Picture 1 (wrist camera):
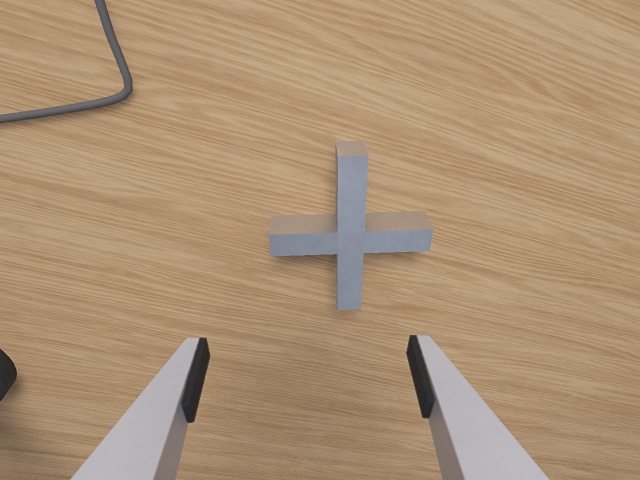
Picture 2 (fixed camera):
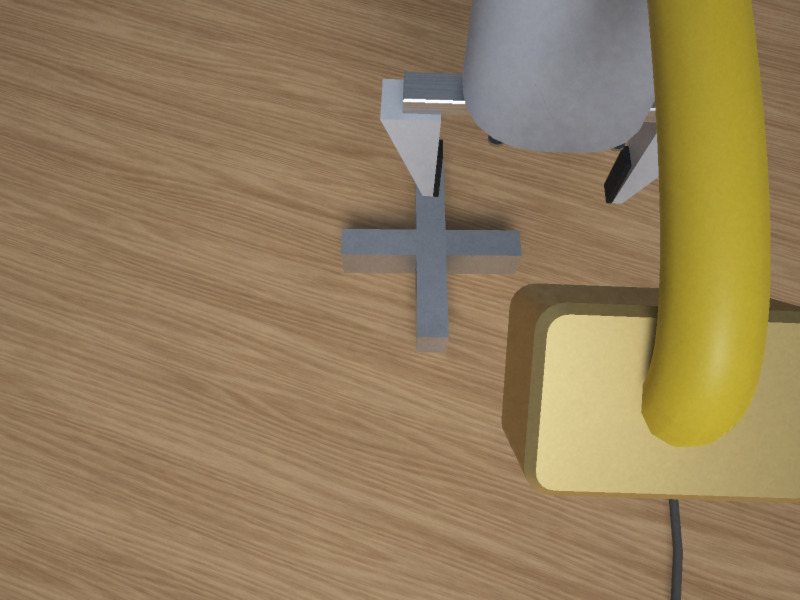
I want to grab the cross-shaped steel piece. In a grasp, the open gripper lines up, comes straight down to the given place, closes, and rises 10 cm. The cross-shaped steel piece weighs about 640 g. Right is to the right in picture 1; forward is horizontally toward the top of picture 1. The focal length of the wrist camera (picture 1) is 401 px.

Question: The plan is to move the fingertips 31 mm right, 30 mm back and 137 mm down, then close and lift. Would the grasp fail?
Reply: No.

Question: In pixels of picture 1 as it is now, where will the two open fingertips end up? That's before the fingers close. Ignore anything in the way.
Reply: [309, 205] and [406, 204]
